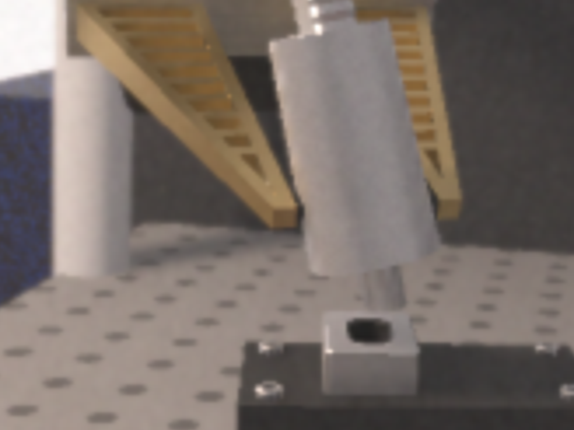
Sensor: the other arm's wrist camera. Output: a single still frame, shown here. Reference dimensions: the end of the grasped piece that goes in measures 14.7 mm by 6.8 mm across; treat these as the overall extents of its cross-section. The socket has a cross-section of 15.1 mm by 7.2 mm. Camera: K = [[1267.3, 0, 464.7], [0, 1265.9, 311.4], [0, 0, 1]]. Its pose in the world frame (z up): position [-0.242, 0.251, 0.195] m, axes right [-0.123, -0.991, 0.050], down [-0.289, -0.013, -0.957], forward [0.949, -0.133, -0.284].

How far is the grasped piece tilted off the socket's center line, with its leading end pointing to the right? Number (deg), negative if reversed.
13

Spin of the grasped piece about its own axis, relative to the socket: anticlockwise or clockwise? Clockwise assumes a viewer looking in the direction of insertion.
anticlockwise

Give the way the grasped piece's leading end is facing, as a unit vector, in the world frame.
[-0.07, -0.23, -0.97]

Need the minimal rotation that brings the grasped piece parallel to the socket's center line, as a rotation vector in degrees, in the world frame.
[13, -4, 0]

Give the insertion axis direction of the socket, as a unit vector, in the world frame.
[0.00, 0.00, -1.00]

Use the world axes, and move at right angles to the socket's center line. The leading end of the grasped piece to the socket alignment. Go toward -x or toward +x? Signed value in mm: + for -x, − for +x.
-1.5

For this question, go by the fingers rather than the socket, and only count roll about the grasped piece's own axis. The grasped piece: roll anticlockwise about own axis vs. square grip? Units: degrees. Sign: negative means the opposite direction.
-7

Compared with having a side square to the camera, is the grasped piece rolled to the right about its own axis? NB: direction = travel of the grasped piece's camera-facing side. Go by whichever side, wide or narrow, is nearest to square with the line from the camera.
yes

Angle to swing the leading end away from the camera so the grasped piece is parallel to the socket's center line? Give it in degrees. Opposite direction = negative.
3

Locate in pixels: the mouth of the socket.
(370, 330)

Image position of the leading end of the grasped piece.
(384, 304)

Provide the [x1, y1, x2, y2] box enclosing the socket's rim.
[349, 318, 390, 343]

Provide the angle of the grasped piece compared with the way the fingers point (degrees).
66 degrees

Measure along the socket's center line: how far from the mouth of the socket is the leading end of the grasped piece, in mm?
5.6 mm

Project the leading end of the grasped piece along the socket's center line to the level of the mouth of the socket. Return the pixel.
(383, 333)
